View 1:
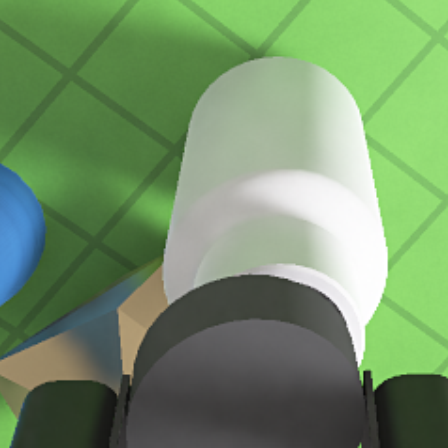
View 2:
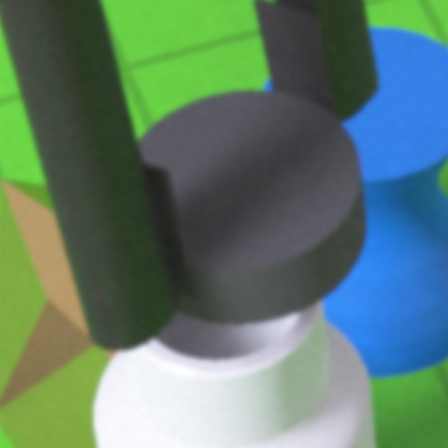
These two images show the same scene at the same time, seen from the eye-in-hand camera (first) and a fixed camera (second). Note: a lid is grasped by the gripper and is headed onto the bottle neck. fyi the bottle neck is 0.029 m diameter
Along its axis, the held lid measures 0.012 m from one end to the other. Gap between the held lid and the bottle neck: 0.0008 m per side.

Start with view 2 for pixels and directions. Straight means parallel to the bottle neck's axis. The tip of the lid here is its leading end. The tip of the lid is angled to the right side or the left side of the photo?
It is angled to the right side.

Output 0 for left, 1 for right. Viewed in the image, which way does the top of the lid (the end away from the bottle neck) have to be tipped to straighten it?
1

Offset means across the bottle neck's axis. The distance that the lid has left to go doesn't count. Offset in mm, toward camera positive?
-2.1 mm

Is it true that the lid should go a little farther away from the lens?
No

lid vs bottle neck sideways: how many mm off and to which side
4.9 mm, right

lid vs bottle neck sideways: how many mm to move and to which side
4.9 mm, left

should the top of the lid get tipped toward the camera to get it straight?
no

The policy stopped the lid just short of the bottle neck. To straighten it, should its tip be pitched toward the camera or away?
Its tip should be pitched toward the camera.

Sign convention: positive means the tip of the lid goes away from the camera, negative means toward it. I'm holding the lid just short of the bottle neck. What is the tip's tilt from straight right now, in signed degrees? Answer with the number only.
2
